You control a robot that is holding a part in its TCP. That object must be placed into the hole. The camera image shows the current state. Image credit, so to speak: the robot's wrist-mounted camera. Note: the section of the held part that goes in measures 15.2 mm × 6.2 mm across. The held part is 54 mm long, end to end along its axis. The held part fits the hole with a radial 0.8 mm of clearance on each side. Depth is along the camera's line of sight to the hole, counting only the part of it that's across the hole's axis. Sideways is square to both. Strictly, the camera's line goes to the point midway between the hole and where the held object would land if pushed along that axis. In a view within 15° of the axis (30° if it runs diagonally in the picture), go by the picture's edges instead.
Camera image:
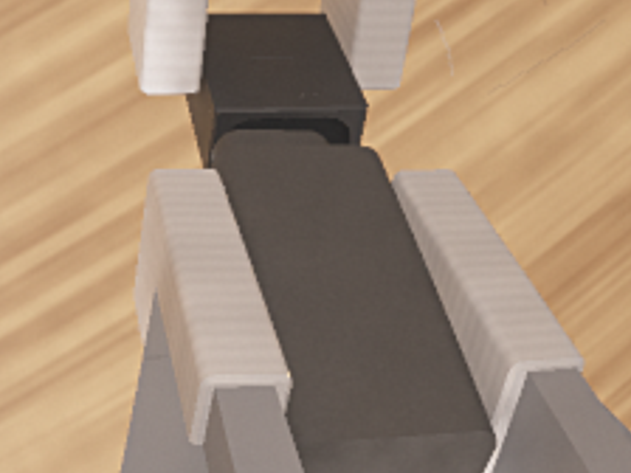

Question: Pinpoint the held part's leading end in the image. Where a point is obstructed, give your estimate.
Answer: (270, 148)

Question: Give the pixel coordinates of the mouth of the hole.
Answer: (287, 144)

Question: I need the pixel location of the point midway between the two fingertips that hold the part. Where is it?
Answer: (295, 236)

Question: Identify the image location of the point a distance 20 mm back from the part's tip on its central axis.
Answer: (303, 253)

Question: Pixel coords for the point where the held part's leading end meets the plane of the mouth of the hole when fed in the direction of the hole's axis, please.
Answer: (268, 144)

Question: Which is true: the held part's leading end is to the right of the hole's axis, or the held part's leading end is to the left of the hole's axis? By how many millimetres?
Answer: 2 mm left

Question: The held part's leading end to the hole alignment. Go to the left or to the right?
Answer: Right

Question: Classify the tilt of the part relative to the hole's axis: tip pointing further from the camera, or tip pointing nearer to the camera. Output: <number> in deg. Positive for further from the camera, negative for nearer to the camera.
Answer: 0

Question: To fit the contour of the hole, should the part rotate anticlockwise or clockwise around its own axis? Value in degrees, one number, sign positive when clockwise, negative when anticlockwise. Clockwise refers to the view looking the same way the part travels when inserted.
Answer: -2

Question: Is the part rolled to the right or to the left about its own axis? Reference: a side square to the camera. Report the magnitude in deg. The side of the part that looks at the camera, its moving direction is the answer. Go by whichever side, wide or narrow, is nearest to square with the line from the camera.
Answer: 24° right

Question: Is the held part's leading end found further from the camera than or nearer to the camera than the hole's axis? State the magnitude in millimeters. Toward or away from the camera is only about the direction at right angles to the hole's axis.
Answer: 1 mm nearer

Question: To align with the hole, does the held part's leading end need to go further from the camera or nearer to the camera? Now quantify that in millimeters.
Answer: 1 mm further
